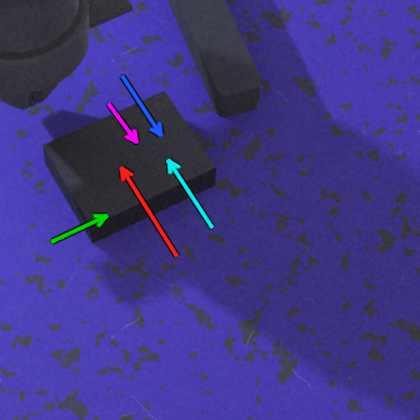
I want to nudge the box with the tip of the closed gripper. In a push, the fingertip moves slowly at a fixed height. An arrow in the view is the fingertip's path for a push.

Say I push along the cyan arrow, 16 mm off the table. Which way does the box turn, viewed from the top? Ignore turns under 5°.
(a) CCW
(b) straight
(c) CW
a
